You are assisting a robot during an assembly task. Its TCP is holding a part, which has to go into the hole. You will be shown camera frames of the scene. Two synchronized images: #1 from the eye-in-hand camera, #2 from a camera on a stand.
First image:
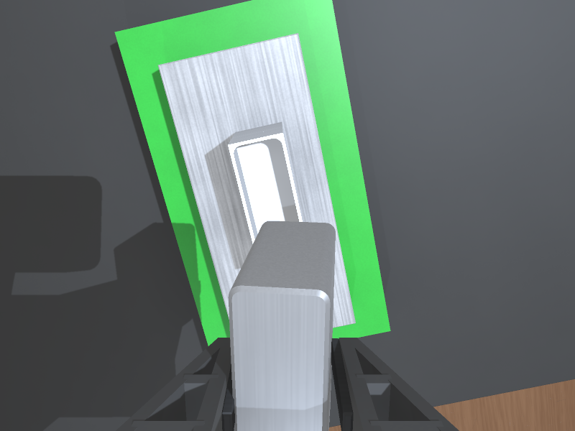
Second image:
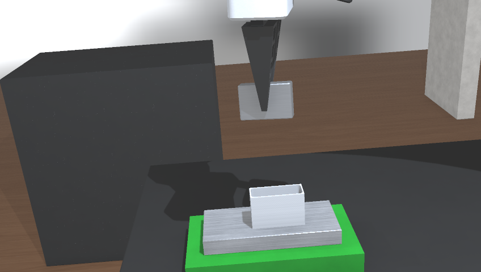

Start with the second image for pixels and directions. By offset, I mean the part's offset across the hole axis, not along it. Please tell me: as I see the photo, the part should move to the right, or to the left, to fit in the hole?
To the right
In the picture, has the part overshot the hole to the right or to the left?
It has overshot to the left.
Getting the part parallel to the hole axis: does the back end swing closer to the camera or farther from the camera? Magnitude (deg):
Closer, 8°
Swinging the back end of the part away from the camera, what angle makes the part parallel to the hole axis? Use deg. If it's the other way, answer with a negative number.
-8
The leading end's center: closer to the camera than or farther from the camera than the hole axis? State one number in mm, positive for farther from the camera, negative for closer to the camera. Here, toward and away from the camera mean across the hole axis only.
-6.8
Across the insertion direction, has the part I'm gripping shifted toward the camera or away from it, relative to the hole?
It has shifted toward the camera.
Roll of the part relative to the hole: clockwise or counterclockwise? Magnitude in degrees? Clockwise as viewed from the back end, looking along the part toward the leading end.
Clockwise, 12°
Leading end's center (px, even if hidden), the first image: (297, 320)
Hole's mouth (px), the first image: (271, 207)
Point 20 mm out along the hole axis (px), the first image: (271, 221)
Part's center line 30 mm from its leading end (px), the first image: (283, 395)
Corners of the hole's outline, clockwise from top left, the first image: (231, 147), (280, 136), (308, 263), (263, 272)
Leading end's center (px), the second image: (267, 117)
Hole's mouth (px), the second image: (276, 190)
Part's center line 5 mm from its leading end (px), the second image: (267, 113)
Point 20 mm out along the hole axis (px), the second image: (275, 175)
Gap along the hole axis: 91.4 mm
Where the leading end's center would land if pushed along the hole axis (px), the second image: (271, 193)
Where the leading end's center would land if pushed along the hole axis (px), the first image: (288, 218)
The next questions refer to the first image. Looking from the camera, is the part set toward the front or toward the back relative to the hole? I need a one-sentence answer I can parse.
It is set toward the back.
